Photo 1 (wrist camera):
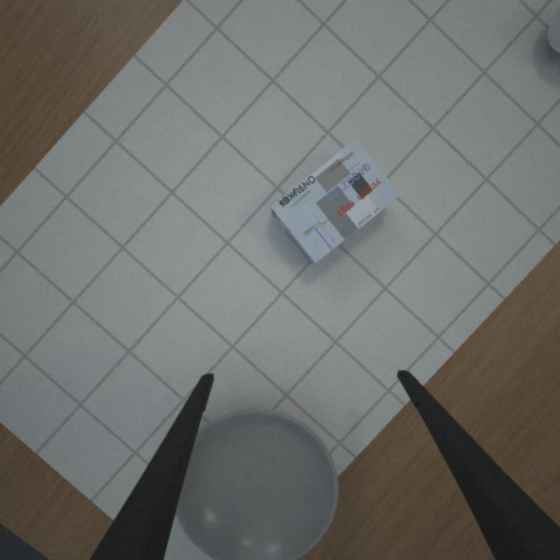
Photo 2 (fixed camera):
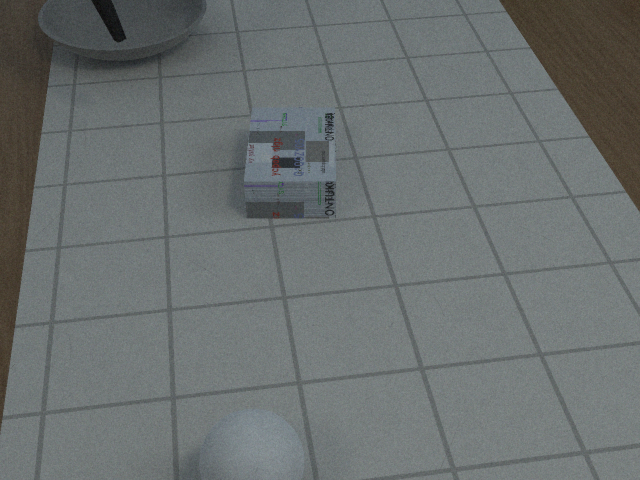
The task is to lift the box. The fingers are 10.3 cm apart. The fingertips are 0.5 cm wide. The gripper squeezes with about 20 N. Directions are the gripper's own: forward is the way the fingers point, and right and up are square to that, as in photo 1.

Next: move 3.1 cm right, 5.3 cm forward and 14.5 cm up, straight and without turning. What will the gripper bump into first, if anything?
Nothing

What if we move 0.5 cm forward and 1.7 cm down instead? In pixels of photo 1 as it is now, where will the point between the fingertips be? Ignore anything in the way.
(304, 391)

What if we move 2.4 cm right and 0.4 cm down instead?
(348, 378)
